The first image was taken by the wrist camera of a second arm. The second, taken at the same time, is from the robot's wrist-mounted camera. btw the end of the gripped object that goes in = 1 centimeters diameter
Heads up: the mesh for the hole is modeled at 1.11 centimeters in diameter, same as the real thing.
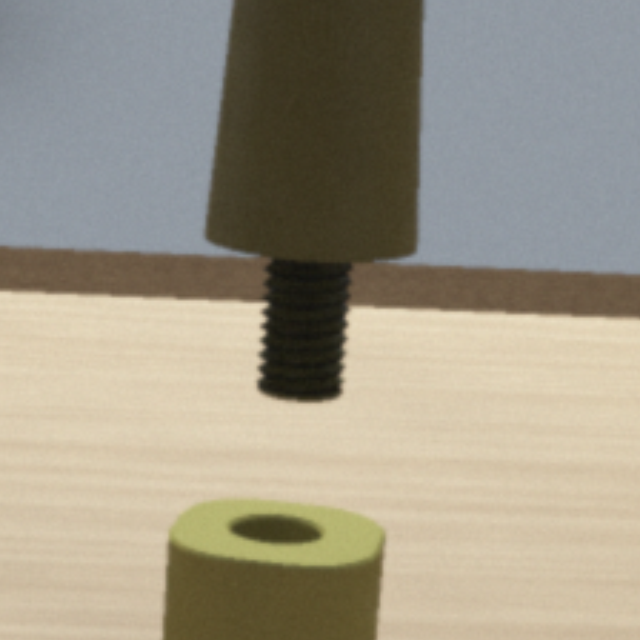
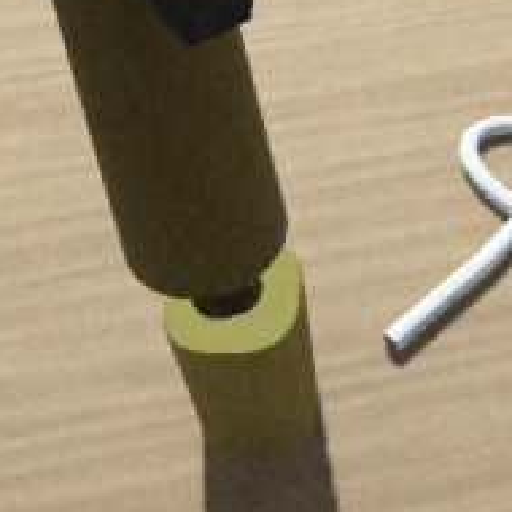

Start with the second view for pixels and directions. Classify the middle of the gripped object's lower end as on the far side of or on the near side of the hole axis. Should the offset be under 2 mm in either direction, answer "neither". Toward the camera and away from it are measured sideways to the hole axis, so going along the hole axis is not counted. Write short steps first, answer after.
The second view: leading end at (223, 293), hole at (232, 289)
The first view: leading end at (299, 392), hole at (276, 528)
Let g be the gap along the axis, d the offset away from the second view's camera, and s the offset to the right in the second view
s ≈ -1.6 mm
In the second view it looks -0.2 mm out along the axis: 0.56 g + 0.83 d + 0.01 s = -0.2
In the first view it looks 15.3 mm out along the axis: 0.96 g + 0.29 d + 0.06 s = 15.3
Solving: g = 20.2 mm, d = -13.9 mm
Final answer: Near side
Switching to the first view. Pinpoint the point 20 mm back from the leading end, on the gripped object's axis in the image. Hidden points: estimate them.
(312, 213)
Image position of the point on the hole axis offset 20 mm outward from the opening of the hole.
(288, 366)
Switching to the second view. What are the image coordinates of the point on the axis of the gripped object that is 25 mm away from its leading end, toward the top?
(196, 192)
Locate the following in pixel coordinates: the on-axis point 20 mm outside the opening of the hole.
(216, 224)
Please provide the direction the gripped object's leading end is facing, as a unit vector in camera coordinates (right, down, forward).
[0.00, 0.69, 0.72]
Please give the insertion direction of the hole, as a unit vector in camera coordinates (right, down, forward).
[0.00, 0.69, 0.72]
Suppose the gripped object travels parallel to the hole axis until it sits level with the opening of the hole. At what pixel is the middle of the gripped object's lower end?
(240, 357)
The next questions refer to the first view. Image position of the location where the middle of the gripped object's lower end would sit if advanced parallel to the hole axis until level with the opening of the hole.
(286, 566)
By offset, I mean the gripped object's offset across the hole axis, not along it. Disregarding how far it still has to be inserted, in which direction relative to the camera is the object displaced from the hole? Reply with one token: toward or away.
toward
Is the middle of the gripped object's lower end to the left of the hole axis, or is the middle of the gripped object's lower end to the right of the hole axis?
Right
